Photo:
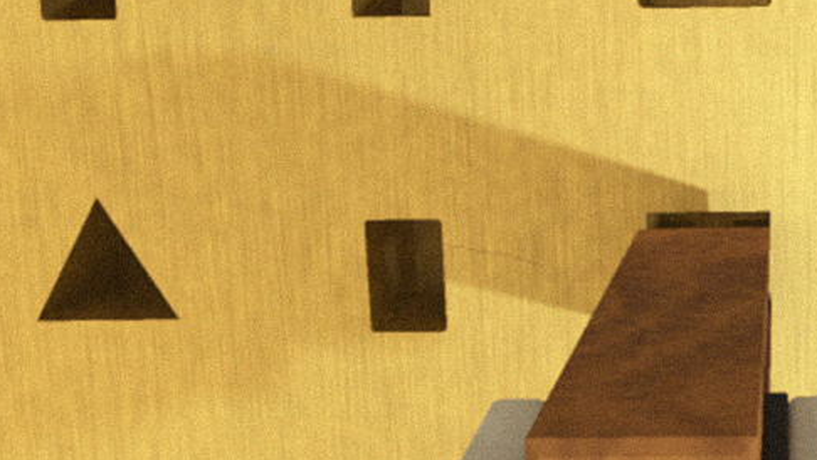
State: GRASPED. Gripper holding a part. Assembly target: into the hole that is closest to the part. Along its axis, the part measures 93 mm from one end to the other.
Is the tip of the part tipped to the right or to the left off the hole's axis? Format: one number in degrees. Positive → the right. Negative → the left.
1

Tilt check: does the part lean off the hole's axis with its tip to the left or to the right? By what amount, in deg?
right, 1 degree

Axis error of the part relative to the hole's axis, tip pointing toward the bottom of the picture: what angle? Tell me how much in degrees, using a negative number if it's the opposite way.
-1

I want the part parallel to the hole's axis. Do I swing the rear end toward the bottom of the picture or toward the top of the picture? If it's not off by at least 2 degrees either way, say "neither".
neither

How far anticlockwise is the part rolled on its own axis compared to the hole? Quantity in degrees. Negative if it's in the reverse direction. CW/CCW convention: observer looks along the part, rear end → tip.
0

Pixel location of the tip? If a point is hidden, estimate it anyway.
(705, 290)

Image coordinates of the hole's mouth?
(709, 272)

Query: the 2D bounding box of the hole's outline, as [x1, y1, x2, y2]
[646, 211, 771, 333]

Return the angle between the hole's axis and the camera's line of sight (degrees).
11 degrees

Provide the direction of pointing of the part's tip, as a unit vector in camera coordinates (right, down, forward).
[0.03, -0.21, 0.98]

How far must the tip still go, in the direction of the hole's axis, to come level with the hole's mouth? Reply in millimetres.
Can't tell exactly from nearly end-on: about 5 to 28 mm. A side view would settle it.

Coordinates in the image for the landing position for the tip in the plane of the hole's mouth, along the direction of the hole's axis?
(708, 272)

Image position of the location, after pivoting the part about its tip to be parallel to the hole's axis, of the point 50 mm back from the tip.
(692, 382)

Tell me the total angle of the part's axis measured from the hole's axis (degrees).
2 degrees
